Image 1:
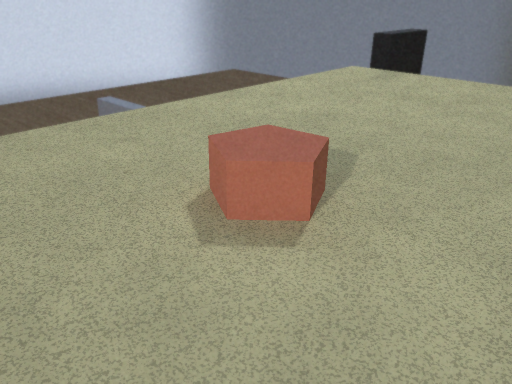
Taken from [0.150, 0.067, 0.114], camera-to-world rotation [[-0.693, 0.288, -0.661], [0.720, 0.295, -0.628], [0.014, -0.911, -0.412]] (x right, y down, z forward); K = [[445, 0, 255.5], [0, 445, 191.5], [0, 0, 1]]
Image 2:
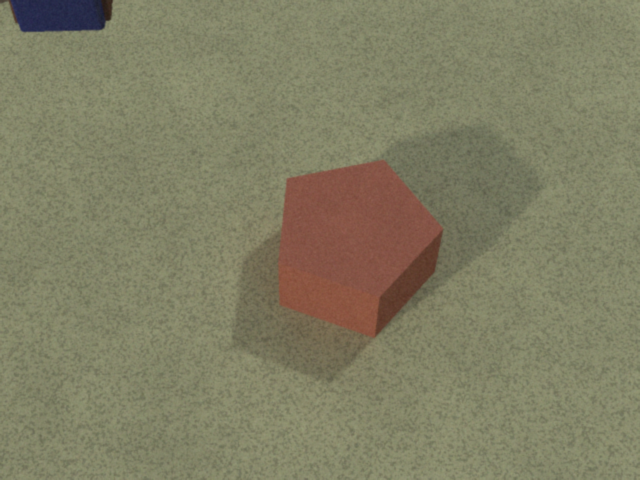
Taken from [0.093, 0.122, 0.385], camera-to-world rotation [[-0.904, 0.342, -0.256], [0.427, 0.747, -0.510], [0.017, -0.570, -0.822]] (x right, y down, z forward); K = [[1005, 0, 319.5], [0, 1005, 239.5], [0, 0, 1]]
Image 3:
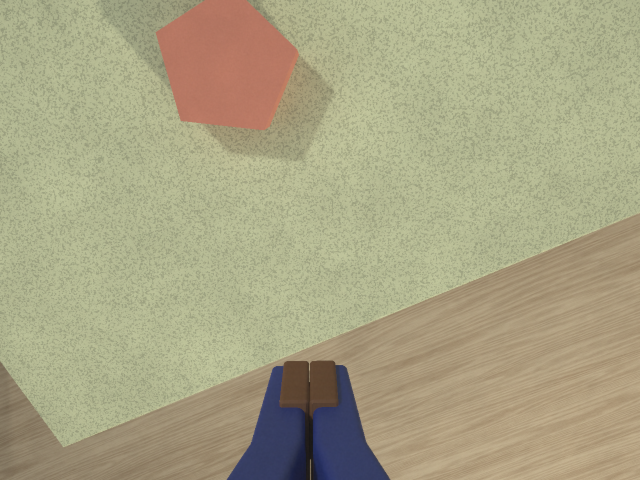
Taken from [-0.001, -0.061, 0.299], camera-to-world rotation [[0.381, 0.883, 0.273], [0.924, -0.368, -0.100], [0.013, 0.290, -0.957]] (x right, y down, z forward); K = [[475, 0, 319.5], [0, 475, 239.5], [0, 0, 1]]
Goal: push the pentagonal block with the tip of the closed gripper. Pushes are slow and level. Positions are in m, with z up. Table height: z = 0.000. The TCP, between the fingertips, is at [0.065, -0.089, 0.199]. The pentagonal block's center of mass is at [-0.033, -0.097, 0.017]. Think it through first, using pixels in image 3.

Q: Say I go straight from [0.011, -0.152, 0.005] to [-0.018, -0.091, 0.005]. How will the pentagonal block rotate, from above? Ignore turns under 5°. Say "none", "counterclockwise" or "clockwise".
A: Center of mass: [231, 67]
Path: [185, 173] to [255, 88]
Looking along the push, its line passes 0.016 m right of the center of mass.
Pushing on the right turns it counterclockwise.
Answer: counterclockwise
